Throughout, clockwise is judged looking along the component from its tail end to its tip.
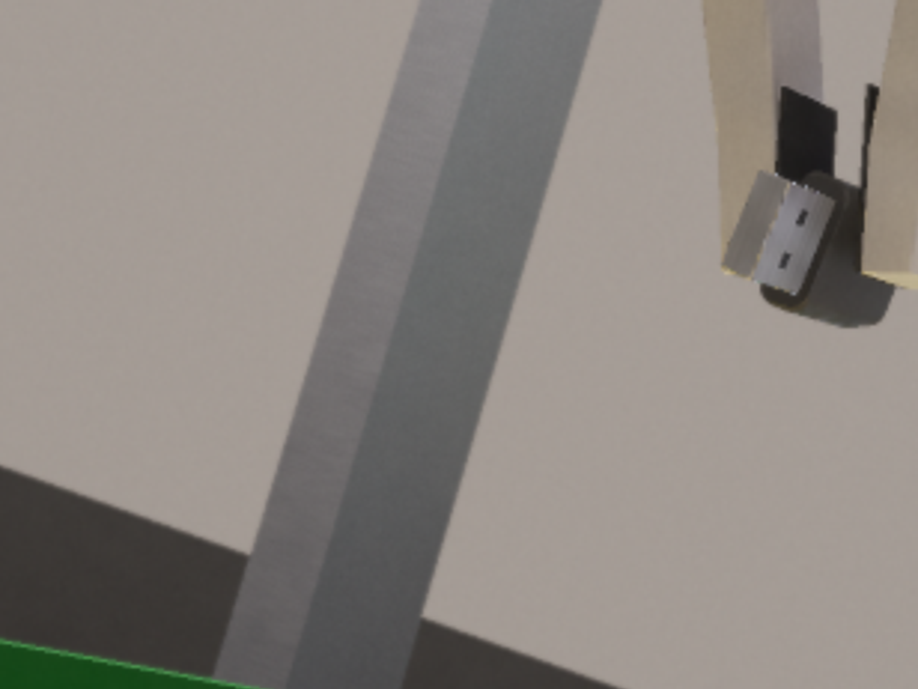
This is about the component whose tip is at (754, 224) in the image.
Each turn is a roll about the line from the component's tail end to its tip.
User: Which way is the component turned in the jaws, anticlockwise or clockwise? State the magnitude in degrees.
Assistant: 21° anticlockwise
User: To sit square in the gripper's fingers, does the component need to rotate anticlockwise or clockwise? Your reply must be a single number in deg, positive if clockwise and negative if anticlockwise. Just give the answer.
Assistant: +21
